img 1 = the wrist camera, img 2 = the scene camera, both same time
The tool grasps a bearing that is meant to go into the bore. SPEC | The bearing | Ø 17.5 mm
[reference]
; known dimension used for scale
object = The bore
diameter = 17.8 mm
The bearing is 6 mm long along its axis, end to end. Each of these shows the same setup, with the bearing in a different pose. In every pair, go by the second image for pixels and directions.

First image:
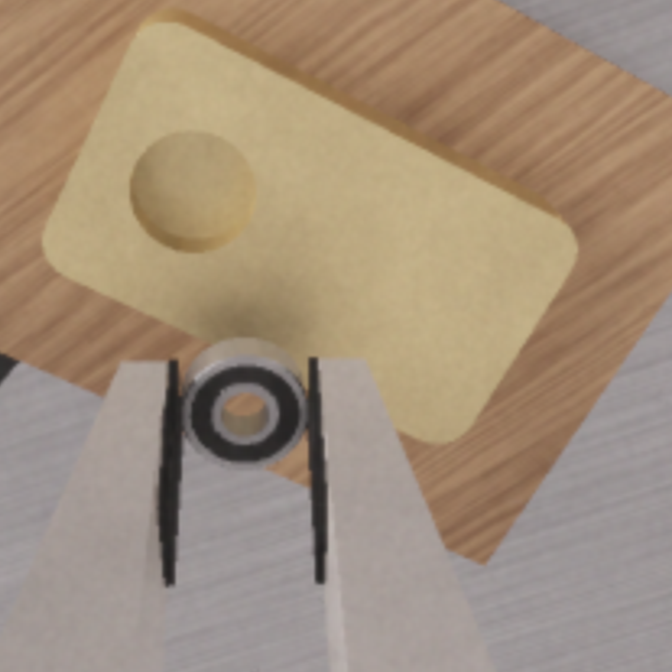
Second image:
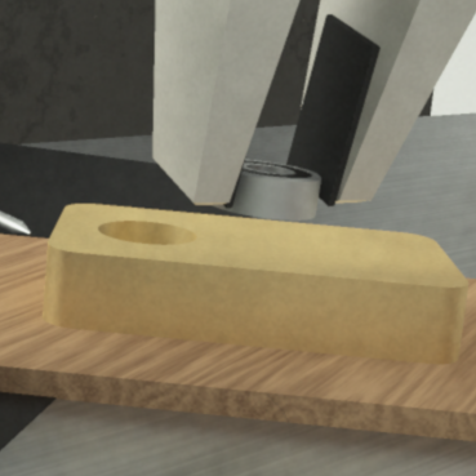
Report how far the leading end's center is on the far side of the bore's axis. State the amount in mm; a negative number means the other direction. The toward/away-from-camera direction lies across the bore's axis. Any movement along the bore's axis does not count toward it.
-19.7
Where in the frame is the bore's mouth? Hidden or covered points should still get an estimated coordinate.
(147, 232)
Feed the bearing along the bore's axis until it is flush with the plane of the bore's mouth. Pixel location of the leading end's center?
(254, 270)

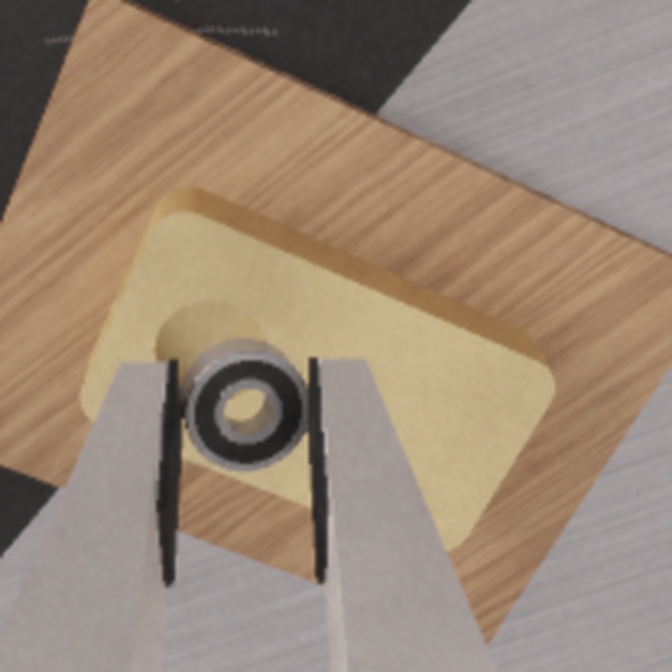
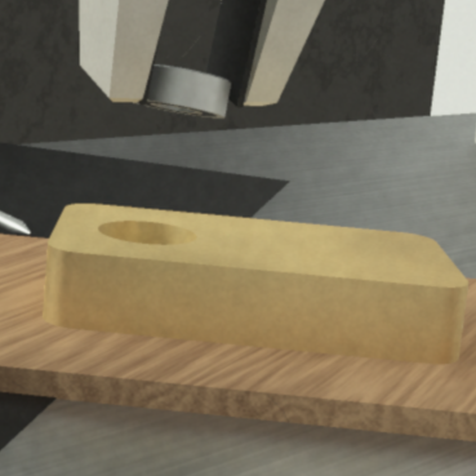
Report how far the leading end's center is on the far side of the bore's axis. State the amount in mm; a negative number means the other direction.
5.0
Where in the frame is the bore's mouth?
(147, 232)
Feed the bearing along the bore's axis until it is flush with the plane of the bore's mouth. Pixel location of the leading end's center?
(165, 227)
